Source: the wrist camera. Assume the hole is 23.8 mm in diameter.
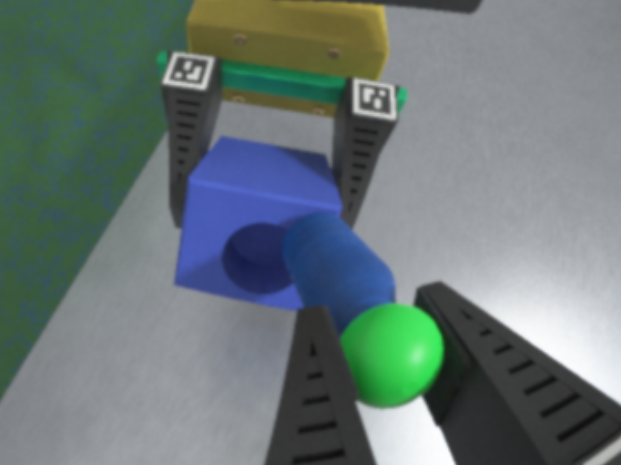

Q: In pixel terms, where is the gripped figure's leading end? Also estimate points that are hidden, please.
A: x=316, y=245
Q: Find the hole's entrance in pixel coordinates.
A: x=262, y=260
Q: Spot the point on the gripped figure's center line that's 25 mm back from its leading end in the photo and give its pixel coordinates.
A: x=343, y=285
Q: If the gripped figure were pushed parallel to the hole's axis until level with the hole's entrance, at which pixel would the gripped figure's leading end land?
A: x=315, y=239
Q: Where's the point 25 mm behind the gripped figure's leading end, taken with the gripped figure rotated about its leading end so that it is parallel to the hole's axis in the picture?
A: x=320, y=297
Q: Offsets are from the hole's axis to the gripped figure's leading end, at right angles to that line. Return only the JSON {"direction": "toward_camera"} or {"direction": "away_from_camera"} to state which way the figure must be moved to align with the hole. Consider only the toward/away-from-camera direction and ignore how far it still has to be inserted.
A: {"direction": "away_from_camera"}
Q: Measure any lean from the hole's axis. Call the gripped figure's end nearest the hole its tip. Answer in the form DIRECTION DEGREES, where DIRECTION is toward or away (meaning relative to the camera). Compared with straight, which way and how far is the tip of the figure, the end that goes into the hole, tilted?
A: away 6
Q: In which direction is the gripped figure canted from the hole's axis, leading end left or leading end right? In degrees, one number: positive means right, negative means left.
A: -11
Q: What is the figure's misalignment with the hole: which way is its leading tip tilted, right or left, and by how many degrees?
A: Left, 11 degrees
